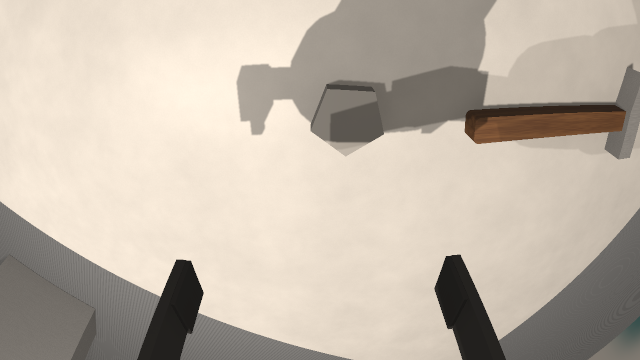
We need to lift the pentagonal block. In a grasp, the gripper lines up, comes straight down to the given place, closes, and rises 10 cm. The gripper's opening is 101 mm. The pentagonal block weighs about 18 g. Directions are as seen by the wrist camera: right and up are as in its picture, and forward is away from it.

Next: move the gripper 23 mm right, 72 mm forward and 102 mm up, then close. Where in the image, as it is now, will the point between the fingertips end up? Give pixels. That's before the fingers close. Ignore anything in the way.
(355, 82)

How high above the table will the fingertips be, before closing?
6 mm

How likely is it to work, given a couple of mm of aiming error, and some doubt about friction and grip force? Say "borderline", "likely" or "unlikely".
likely
